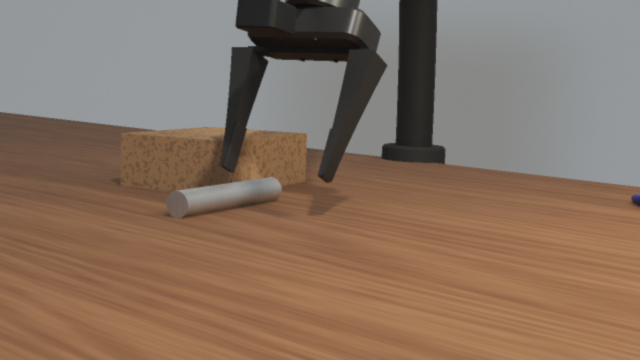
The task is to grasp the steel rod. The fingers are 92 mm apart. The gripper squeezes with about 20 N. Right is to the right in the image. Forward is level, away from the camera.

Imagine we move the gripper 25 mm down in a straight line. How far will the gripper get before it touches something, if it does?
About 9 mm
